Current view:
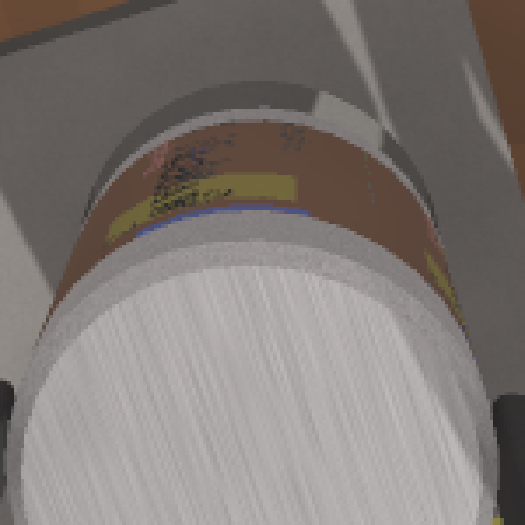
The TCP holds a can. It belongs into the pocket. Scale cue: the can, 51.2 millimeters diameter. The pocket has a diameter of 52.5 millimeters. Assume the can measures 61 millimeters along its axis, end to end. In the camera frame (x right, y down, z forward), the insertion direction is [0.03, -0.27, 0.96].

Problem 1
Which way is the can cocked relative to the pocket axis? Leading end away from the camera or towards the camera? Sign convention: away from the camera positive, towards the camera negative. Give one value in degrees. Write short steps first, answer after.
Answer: If it were straight, the can would be seen about 20° from end-on
It's seen about 20° from end-on
Its back end leans 20 - 20 = 0°
Final answer: 0
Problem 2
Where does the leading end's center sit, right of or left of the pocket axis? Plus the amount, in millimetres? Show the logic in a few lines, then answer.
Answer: Leading end at [258, 282], pocket at [259, 256]
Gap along the axis ≈ 11.1 mm
Pushed straight in, it lands at [259, 257]
Its miss has a component of 0.4 px right
Scale that way ≈ 6.86 px/mm
Offset = 0.4 / 6.86 = 0.1 mm
Final answer: 0.1 mm right
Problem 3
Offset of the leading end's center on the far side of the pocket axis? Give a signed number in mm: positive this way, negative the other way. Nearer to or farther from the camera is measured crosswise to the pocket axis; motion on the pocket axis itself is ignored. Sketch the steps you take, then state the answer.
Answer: Leading end at [258, 282], pocket at [259, 256]
Gap along the axis ≈ 11.1 mm
Pushed straight in, it lands at [259, 257]
Its miss has a component of 0.8 px away from the camera
Scale that way ≈ 6.51 px/mm
Offset = 0.8 / 6.51 = 0.1 mm
Final answer: +0.1
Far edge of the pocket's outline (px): [255, 421]
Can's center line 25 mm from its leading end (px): [256, 351]
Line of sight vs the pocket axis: 19 deg
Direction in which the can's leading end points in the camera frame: [0.04, -0.27, 0.96]
